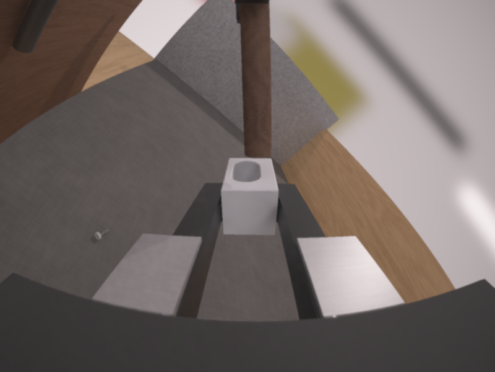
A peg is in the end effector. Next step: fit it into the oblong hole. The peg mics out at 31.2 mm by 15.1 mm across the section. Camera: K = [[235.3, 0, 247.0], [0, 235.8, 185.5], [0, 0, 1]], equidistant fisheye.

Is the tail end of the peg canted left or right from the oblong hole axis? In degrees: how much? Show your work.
Leading end at (257, 149)
50 mm back along its center line: (255, 63)
If it were straight, that would be at (258, 63)
The difference has a component of 3.1 px left
At about 1.84 px/mm, that's 3.1 / 1.84 = 1.7 mm
Its tail end leans asin(1.7 / 50) = 2° that way, so its leading end points right
Final answer: Left, 2°

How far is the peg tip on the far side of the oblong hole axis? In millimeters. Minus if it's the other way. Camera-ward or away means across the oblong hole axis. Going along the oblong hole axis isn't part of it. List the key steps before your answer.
Leading end at (257, 149), oblong hole at (246, 170)
Gap along the axis ≈ 14.9 mm
Pushed straight in, it lands at (256, 172)
Its miss has a component of 2.2 px closer to the camera
Scale that way ≈ 0.63 px/mm
Offset = 2.2 / 0.63 = 3.5 mm
Final answer: -3.5

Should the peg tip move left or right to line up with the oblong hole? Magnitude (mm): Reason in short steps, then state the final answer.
Leading end at (257, 149), oblong hole at (246, 170)
Gap along the axis ≈ 14.9 mm
Pushed straight in, it lands at (256, 172)
Its miss has a component of 10.5 px right
Scale that way ≈ 1.6 px/mm
Offset = 10.5 / 1.6 = 6.6 mm
Final answer: Left, 6.6 mm
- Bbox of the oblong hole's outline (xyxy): [231, 161, 260, 181]
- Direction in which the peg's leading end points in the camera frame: [0.03, 0.89, 0.45]
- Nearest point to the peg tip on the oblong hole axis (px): (246, 147)
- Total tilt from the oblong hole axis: 2°
